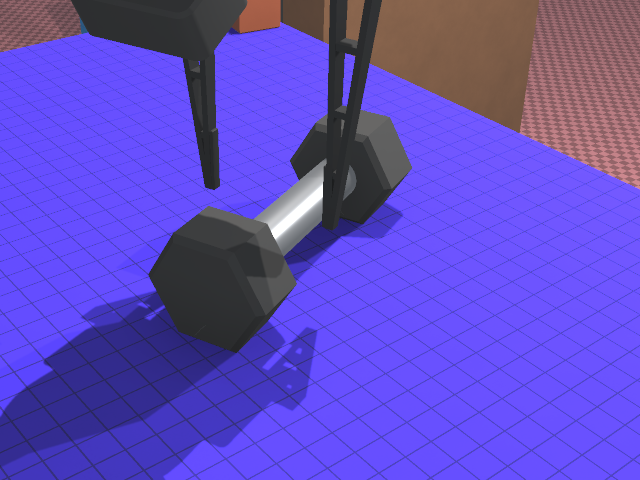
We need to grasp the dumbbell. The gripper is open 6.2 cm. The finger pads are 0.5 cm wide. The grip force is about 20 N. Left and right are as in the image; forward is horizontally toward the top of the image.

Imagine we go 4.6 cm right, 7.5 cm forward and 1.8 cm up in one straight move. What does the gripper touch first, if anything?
Nothing
